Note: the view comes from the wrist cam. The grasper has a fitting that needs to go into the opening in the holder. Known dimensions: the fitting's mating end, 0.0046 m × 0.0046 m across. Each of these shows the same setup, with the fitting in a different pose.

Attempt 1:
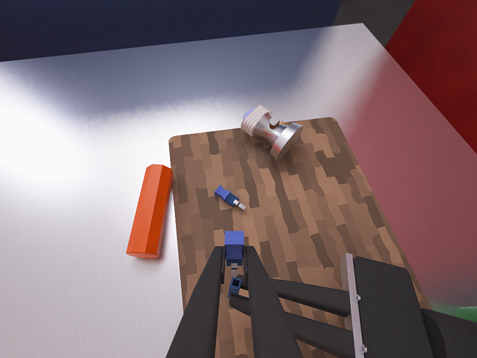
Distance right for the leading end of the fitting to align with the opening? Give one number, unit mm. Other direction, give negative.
3
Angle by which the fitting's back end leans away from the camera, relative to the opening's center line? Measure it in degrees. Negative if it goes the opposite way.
6
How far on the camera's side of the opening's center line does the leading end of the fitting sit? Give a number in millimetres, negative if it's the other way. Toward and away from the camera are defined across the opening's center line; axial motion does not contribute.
-3
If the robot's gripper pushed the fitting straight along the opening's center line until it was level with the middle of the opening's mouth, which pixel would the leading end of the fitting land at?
[233, 278]

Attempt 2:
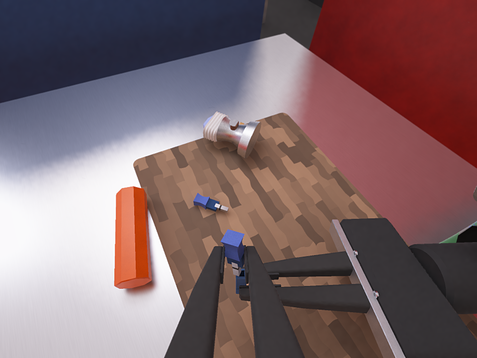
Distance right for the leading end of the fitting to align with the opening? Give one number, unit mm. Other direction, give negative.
3
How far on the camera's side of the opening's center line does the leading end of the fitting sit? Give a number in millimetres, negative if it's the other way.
0
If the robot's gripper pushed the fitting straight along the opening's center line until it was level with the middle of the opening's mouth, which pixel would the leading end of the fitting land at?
[237, 273]

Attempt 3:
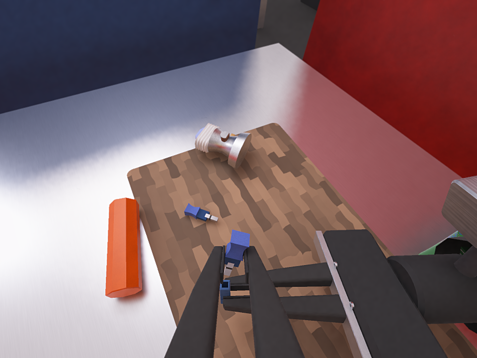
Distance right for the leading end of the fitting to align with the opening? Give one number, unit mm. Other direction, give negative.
-2
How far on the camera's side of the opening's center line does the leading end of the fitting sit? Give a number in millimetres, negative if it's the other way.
0
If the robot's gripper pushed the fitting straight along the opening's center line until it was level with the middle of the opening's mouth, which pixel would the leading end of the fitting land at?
[227, 284]

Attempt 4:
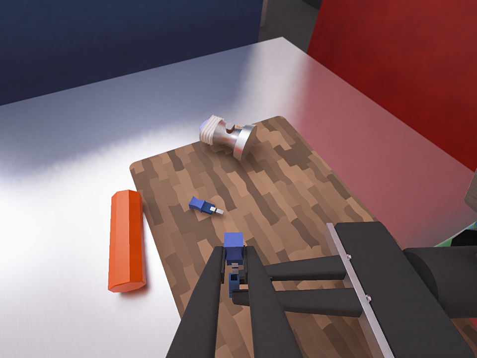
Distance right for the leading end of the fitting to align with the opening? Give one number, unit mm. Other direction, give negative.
-1
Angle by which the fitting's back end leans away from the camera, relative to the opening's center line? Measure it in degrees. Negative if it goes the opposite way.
-4
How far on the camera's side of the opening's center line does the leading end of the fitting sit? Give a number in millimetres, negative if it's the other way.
-3
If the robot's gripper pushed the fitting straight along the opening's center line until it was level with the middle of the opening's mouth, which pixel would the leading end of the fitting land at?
[235, 273]

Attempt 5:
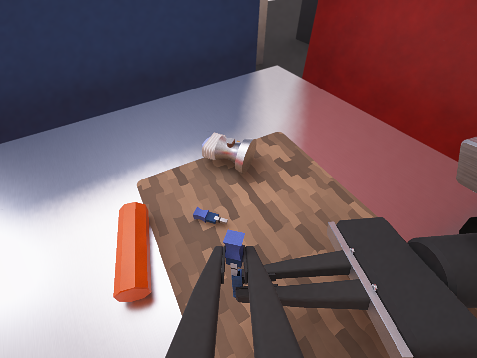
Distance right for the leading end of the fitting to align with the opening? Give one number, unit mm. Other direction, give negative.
2
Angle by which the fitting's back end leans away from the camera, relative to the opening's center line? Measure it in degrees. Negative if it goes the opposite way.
-8
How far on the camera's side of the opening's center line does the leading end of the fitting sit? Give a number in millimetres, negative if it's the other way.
0
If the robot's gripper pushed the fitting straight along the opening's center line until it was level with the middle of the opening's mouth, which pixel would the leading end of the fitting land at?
[234, 273]
